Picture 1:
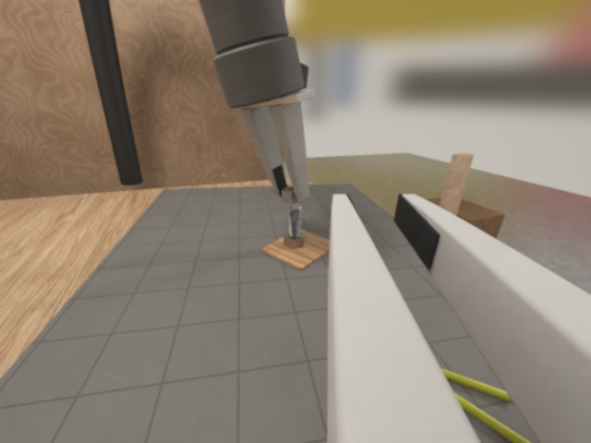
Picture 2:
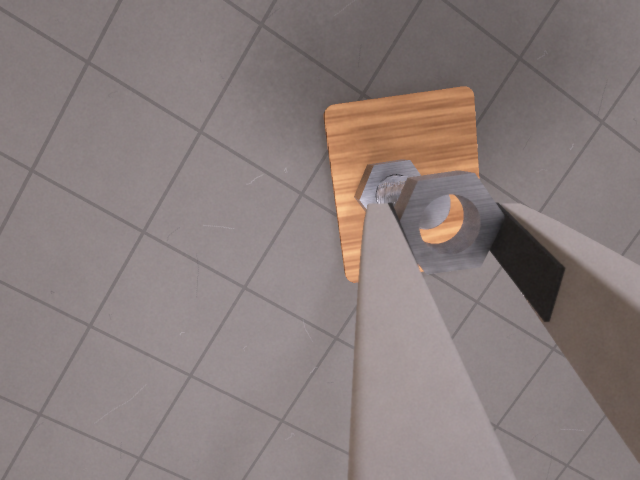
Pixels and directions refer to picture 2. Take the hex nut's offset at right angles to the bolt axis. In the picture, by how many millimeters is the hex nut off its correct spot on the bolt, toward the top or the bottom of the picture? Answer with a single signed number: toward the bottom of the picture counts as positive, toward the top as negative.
+2.3 mm
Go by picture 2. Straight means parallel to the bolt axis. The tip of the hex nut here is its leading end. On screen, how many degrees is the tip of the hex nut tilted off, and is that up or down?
2.5°, up
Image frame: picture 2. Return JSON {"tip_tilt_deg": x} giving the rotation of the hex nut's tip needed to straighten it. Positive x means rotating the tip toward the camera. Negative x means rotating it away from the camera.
{"tip_tilt_deg": 4.9}
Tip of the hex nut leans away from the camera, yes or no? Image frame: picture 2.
Yes
